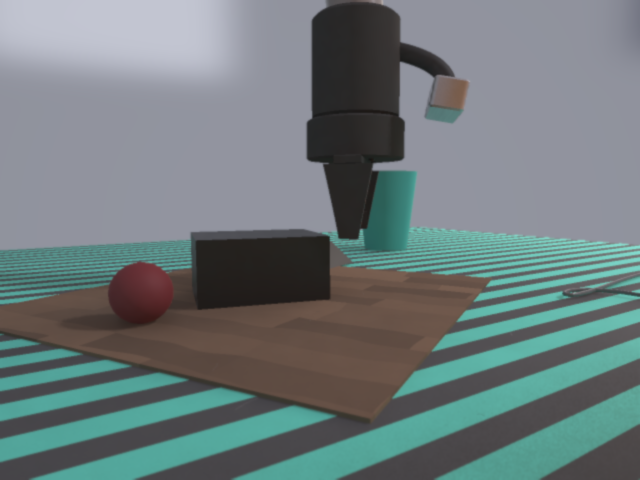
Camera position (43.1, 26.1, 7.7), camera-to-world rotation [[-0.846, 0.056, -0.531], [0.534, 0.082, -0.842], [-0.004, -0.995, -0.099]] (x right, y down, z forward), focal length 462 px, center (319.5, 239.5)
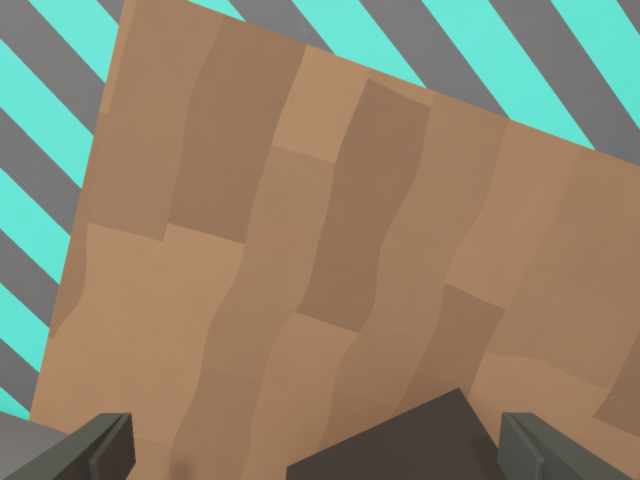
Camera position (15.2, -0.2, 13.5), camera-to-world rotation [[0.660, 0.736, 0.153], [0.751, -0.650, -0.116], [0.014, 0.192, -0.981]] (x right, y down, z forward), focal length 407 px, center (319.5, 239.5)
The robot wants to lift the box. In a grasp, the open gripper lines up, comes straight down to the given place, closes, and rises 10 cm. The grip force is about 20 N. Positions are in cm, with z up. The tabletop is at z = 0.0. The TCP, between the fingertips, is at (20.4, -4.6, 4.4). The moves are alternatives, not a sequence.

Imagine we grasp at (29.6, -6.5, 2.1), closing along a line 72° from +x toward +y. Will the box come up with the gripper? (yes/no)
yes

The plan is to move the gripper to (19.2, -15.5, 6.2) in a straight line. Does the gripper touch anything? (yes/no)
no

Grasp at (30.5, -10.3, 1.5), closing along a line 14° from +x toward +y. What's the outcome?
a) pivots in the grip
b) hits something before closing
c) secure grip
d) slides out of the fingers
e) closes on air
d
